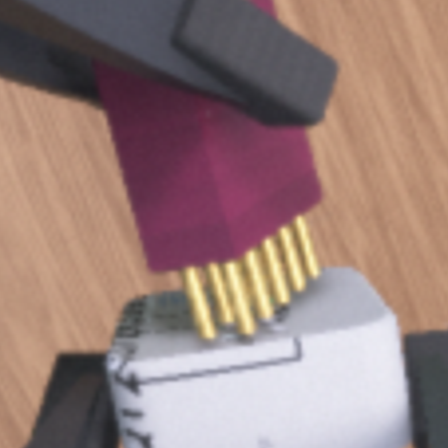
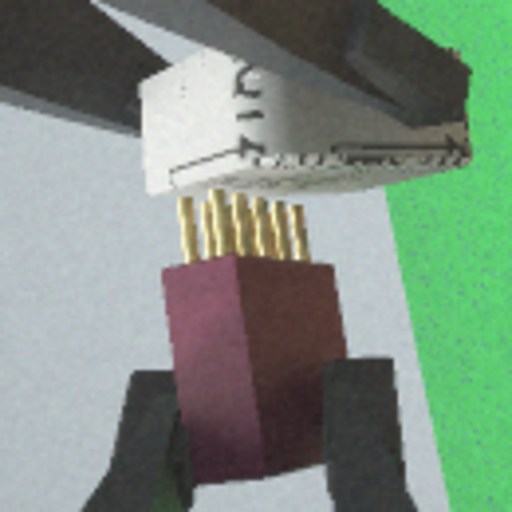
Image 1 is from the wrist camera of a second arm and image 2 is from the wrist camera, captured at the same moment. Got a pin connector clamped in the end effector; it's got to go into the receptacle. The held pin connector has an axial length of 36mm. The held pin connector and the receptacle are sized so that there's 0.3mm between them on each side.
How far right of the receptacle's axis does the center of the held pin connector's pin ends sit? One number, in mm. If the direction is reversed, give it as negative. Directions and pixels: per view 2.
-6.3
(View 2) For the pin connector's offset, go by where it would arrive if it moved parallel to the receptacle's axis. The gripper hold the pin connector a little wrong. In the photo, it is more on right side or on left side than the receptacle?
Left side
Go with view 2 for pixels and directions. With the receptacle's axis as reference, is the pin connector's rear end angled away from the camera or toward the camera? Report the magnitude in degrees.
Toward, 6 deg
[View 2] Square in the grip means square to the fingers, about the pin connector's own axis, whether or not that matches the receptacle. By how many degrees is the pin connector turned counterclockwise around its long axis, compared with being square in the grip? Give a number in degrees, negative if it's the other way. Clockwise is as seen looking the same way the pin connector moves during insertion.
25
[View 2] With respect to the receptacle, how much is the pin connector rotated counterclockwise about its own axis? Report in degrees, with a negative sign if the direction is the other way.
-28
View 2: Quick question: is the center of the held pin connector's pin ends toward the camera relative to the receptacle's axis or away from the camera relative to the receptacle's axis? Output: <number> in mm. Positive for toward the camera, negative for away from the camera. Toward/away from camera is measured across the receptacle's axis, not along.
2.0
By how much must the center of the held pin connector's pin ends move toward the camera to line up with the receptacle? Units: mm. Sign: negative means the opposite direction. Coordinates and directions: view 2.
-2.0
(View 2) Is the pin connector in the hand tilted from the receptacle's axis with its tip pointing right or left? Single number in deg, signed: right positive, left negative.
-3
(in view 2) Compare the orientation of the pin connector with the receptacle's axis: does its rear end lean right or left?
Right
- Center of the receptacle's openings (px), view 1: [250, 313]
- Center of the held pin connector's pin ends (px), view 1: [263, 303]
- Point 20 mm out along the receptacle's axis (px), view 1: [226, 158]
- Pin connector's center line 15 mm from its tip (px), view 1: [229, 185]
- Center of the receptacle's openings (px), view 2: [287, 182]
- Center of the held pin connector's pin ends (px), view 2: [243, 202]
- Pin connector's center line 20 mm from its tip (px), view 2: [264, 349]
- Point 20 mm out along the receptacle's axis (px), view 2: [300, 327]
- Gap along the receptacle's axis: 2.5 mm
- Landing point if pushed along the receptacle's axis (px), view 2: [241, 184]
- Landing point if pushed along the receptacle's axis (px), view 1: [266, 323]
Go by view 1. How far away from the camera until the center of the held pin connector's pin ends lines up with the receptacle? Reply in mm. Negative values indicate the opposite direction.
6.3
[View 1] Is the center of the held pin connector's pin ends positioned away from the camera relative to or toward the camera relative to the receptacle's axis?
Toward
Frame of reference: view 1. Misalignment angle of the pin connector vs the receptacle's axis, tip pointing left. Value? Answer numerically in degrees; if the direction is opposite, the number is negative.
-7
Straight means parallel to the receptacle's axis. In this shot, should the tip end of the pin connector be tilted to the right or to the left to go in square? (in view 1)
It should be tilted to the left.
